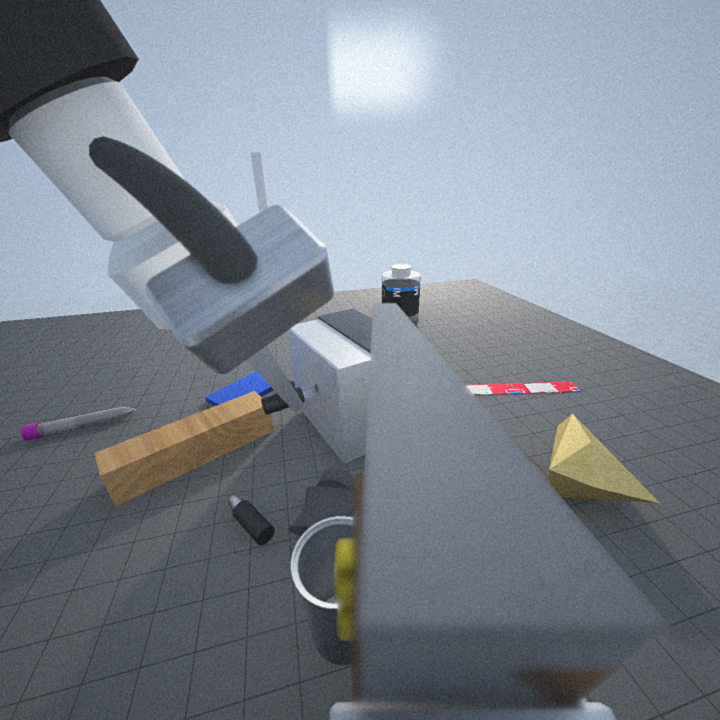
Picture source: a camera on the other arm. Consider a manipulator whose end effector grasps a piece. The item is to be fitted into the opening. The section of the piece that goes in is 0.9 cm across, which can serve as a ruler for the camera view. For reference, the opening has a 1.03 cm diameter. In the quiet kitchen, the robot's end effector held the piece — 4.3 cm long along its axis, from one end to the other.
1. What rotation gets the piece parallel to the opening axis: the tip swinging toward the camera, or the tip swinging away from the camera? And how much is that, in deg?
0.0 deg

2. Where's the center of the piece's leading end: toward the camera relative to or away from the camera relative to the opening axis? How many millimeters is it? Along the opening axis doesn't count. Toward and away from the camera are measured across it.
Unclear from this view: probably between 6.0 mm toward and 5.0 mm away. A closer look or another angle would help.
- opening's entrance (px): (317, 389)
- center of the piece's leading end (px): (316, 389)
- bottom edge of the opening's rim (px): (319, 395)
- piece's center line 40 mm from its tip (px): (267, 405)
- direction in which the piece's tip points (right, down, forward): [0.86, -0.25, 0.45]

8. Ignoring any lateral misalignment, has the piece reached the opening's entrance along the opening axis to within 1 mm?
yes
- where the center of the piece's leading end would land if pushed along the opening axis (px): (317, 389)
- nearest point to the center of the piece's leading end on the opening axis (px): (317, 389)
